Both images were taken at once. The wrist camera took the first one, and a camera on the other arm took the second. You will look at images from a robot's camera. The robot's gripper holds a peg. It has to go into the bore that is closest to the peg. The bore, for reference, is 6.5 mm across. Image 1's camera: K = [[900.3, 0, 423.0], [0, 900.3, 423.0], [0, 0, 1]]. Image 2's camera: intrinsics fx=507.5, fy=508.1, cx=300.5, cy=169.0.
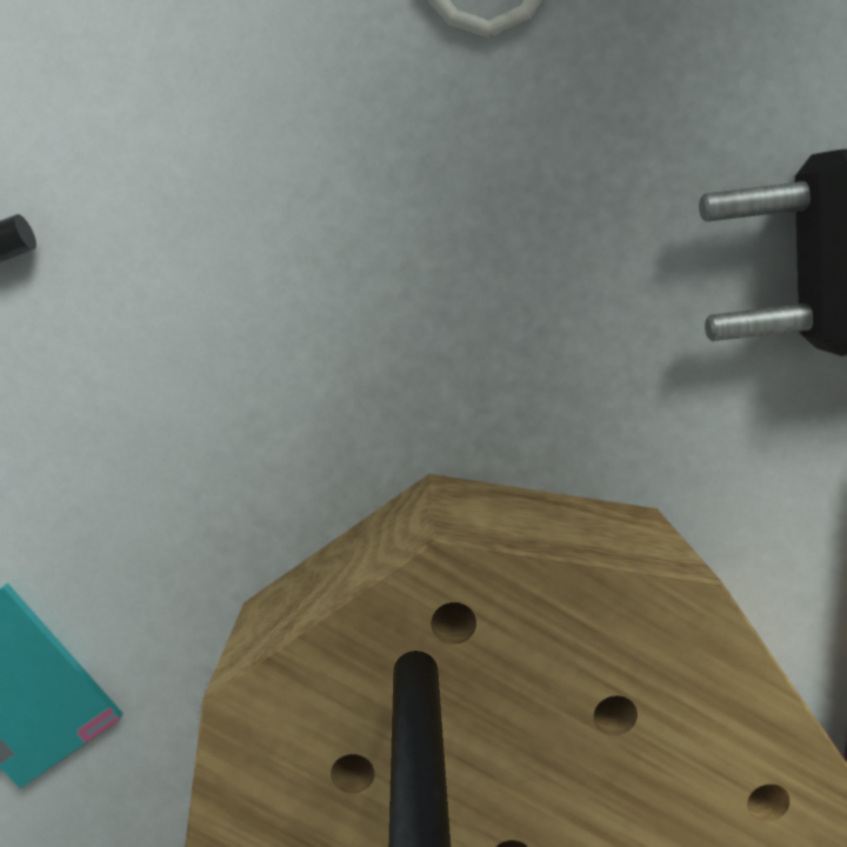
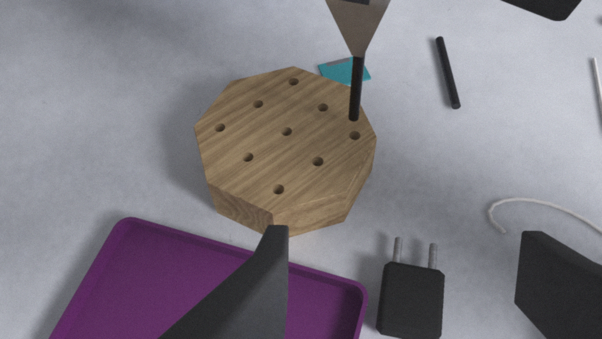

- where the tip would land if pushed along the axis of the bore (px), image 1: (415, 641)
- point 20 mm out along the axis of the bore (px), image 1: (462, 696)
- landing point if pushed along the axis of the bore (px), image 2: (352, 127)
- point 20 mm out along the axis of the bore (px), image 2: (356, 112)

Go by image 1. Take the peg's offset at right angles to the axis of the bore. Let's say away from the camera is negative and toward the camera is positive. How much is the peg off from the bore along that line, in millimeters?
-2.3 mm
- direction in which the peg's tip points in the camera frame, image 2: [0.03, 0.56, 0.83]
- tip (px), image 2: (353, 117)
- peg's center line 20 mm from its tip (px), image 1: (417, 759)
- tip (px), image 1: (415, 671)
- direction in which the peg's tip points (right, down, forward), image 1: [-0.02, -0.22, 0.98]
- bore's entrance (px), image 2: (354, 135)
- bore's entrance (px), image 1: (453, 623)
